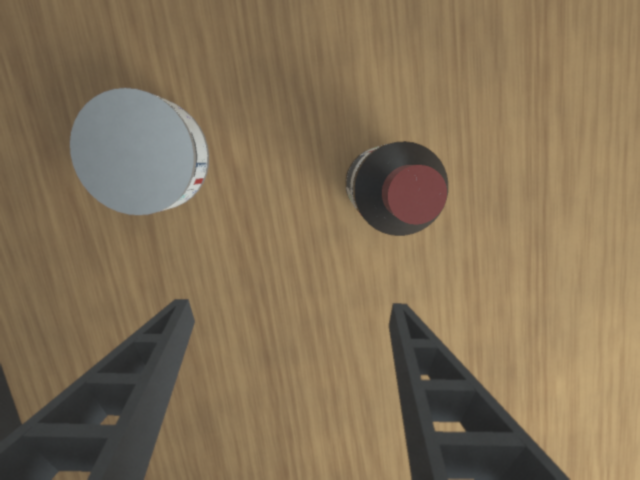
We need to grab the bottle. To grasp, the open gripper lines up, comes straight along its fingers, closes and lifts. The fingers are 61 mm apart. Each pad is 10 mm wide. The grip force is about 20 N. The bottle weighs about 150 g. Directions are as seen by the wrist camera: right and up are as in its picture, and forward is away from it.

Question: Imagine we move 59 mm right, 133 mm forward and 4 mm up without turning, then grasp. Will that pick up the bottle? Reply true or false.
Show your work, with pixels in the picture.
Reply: Open fingertips: (348, 266) and (439, 268)
Their height above the table: 55 mm
Way in: clear.
Between the pads: nothing. They close 25 mm to the side of it.
Answer: false
